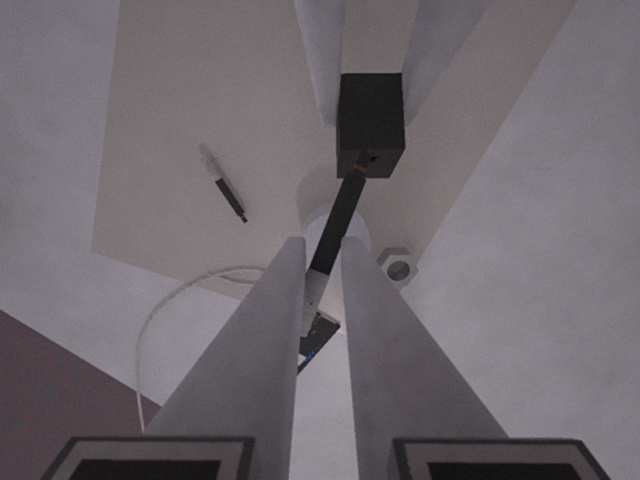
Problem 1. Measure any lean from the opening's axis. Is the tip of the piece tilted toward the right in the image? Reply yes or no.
yes

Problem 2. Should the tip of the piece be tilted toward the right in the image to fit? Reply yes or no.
no

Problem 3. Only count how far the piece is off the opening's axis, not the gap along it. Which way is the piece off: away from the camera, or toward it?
toward

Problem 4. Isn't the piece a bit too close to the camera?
Yes

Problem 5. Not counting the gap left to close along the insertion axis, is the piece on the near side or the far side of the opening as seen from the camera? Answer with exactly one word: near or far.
near

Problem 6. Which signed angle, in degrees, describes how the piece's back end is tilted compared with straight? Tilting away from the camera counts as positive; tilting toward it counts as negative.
+2°

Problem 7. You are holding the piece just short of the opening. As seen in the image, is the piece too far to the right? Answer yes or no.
No
